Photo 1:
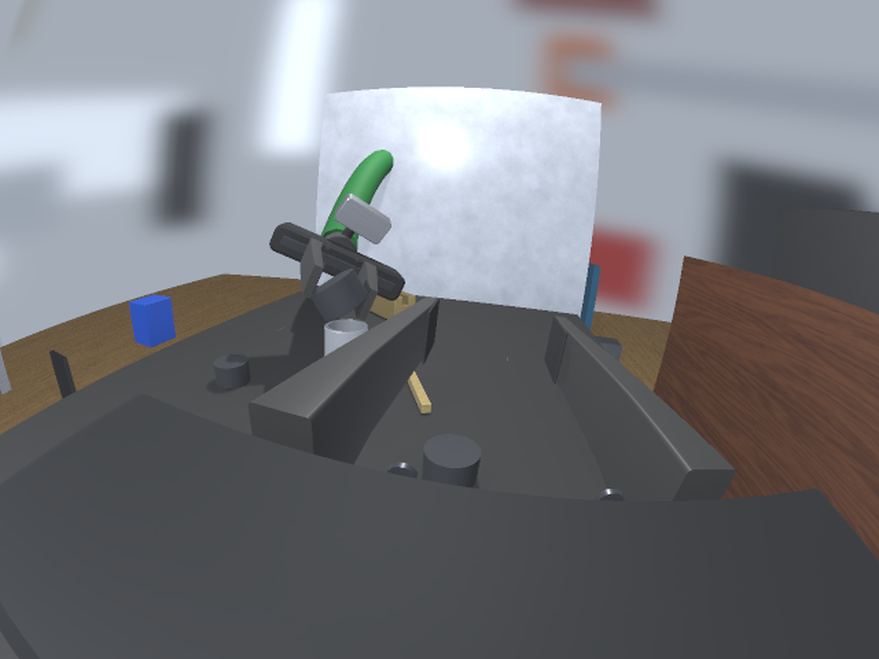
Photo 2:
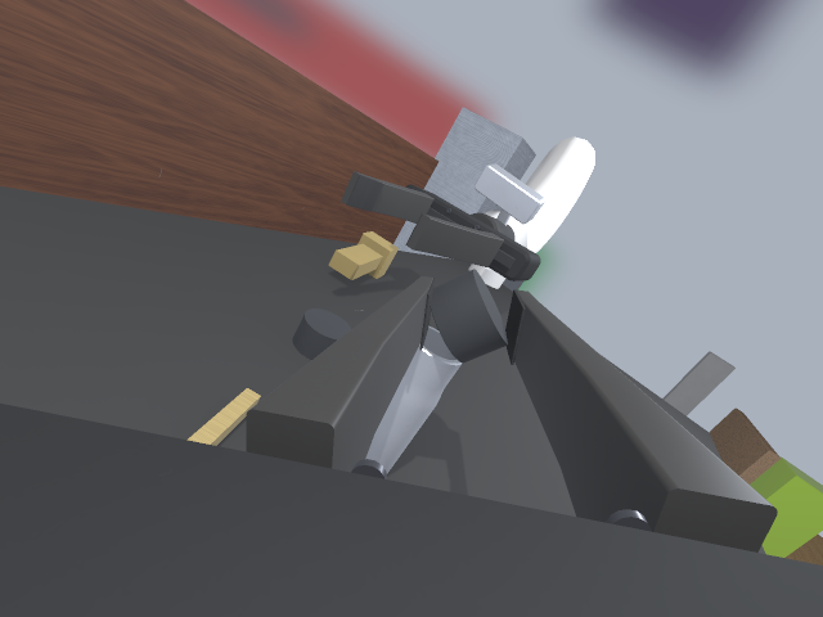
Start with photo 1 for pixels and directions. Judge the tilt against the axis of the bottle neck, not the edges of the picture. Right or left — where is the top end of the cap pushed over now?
It is pushed over to the left.
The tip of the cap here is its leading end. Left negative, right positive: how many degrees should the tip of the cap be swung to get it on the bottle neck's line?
-31°
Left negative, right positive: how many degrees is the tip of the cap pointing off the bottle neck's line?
31°
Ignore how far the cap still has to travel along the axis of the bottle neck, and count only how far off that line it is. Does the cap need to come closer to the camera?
Yes.
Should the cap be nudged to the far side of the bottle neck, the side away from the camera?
No
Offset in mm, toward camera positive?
-5.3 mm
